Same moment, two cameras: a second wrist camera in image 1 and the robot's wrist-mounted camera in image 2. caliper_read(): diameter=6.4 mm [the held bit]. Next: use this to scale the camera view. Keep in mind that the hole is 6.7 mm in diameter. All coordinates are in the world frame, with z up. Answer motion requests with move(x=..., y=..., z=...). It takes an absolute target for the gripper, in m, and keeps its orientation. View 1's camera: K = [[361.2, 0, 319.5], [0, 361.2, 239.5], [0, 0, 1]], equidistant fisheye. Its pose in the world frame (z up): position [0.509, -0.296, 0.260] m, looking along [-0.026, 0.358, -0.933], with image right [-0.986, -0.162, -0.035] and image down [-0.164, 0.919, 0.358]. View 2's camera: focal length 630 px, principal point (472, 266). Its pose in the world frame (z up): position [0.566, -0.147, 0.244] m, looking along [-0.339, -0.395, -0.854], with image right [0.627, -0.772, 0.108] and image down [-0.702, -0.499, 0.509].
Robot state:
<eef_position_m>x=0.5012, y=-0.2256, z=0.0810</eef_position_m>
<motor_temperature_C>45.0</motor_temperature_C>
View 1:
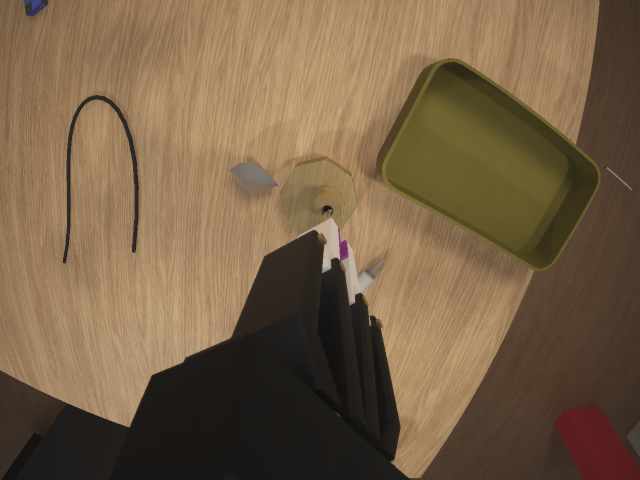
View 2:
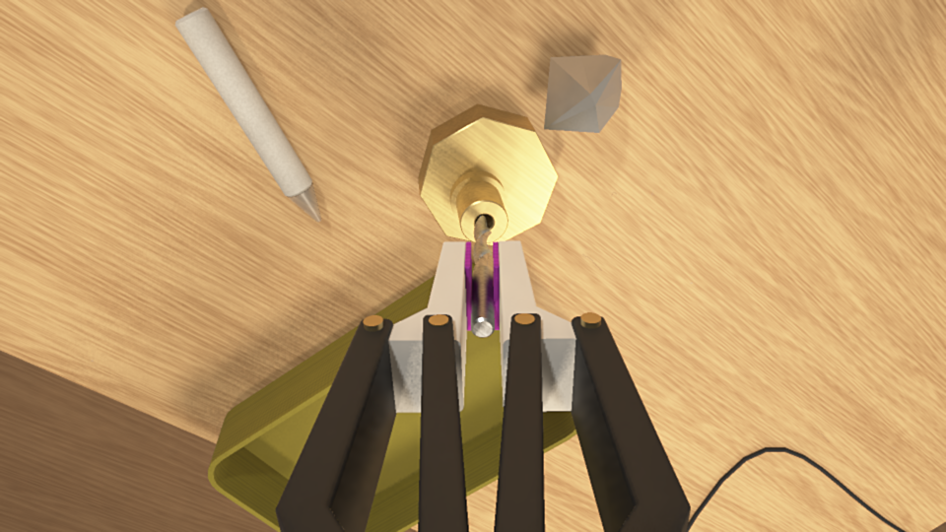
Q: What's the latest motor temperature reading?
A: 45.0 C

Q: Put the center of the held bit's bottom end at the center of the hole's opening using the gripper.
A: move(x=0.5016, y=-0.2262, z=0.0806)
